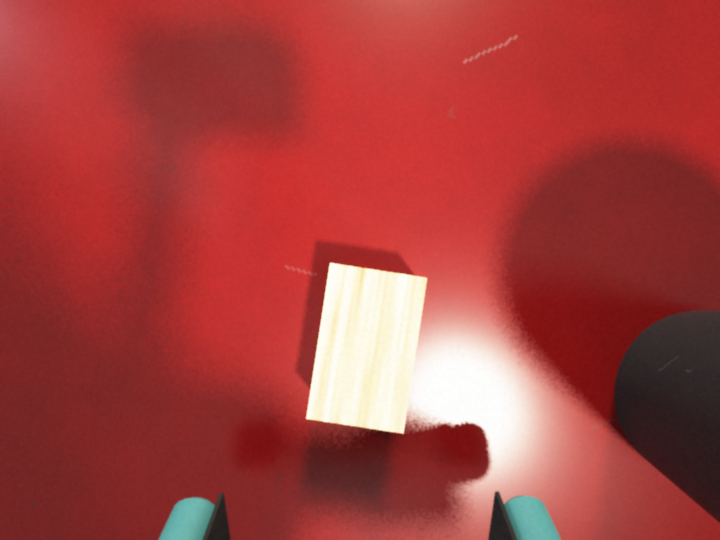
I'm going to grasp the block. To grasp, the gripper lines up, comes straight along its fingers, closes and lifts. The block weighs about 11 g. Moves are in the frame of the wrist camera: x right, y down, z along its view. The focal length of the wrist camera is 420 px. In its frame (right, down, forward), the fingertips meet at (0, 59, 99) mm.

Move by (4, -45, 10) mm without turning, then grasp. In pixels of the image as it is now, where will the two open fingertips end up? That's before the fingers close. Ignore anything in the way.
(256, 320) and (493, 319)

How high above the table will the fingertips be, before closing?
11 mm

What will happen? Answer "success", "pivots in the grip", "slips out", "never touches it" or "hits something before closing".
success
